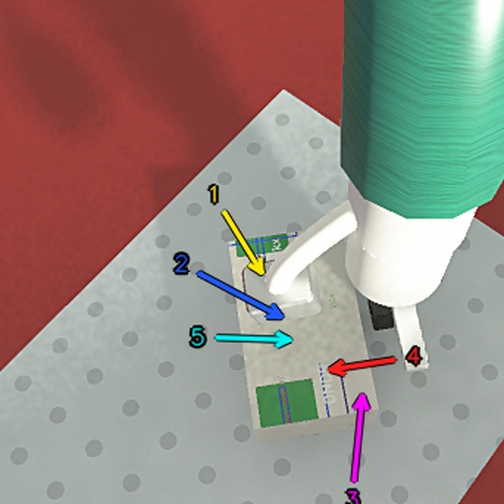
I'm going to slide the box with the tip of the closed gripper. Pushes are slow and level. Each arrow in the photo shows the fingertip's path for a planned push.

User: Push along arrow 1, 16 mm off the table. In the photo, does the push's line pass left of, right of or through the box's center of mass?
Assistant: Through it

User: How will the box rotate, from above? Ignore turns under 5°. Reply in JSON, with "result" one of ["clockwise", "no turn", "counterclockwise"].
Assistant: {"result": "no turn"}
